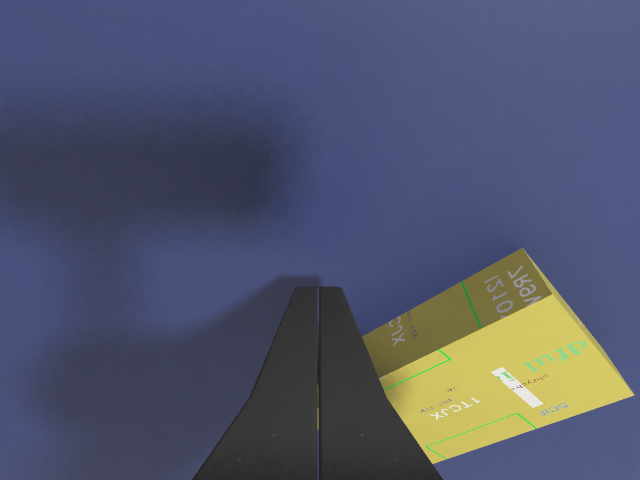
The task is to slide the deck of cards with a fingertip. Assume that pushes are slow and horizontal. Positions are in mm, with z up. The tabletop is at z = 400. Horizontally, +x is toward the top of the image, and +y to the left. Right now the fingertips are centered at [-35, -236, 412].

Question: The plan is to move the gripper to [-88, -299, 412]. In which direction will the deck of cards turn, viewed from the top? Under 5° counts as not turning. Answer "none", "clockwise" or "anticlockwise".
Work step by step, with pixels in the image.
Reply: The push goes from [318, 292] to [487, 391].
In the image, it goes mostly right.
The center of mass is at [451, 382]. Projected to the push's height, it's at [453, 389].
The push's line passes above the center of mass.
Pushing right, above the center of mass, turns it clockwise.
Answer: clockwise

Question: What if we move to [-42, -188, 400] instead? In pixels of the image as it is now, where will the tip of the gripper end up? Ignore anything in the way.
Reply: [170, 281]

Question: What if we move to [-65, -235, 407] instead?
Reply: [315, 340]
